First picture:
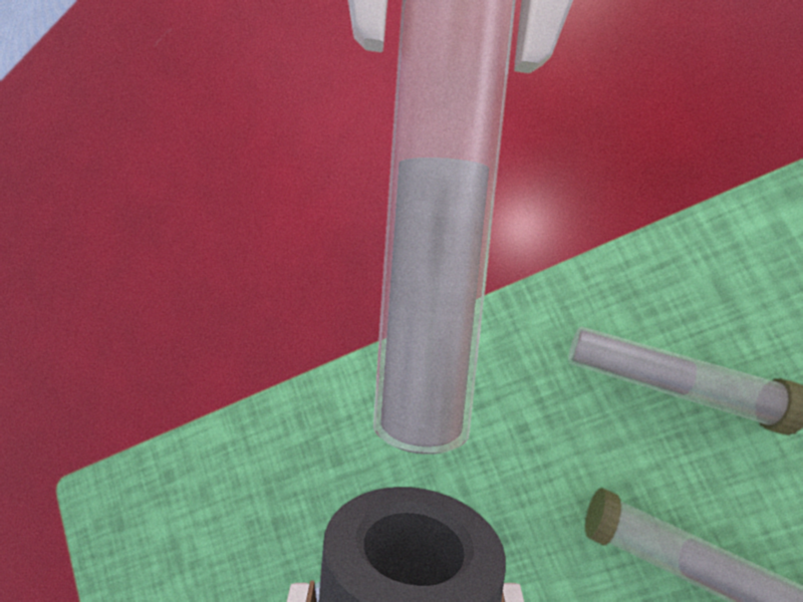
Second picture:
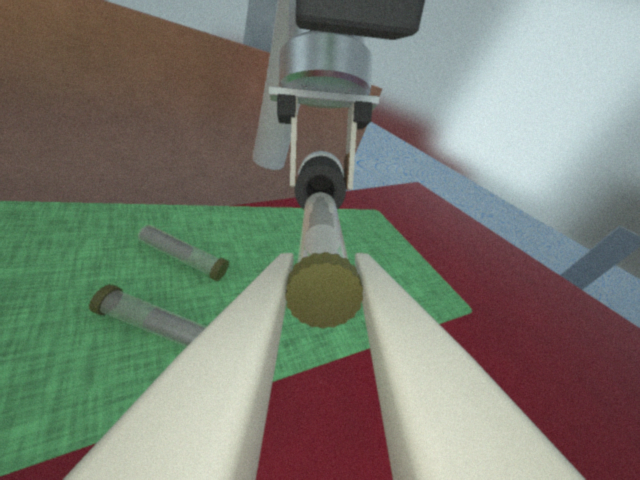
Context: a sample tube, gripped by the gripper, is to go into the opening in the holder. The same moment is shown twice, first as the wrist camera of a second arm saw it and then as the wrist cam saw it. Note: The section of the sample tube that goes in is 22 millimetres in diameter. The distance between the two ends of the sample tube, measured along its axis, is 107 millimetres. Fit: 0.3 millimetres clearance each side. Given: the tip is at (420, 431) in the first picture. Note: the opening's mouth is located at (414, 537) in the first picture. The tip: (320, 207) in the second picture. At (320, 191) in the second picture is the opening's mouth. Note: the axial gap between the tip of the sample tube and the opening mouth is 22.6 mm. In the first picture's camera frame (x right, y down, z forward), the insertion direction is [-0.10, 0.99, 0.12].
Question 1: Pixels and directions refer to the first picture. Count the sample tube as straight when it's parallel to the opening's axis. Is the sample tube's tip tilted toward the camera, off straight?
No.
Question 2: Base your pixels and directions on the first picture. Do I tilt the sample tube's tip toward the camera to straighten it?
Yes.
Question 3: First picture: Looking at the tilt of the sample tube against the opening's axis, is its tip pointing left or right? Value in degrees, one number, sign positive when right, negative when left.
1
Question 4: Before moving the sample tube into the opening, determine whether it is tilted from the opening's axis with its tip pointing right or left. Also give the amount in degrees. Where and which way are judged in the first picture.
right, 1 deg
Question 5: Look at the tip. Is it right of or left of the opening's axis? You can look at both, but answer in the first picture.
left
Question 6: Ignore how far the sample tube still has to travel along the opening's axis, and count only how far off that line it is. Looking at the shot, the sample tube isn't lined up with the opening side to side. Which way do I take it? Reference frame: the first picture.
Right
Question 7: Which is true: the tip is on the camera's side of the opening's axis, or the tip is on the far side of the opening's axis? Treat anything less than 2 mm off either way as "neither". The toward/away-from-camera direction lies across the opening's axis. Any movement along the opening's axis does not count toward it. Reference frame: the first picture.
far side
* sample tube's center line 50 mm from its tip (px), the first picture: (440, 209)
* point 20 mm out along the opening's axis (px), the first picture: (424, 453)
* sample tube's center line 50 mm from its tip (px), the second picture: (321, 234)
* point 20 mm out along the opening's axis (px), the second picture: (319, 199)
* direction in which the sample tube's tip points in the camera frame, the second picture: [-0.03, -0.40, 0.92]
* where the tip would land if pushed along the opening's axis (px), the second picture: (320, 198)
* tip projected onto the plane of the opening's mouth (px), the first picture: (410, 521)
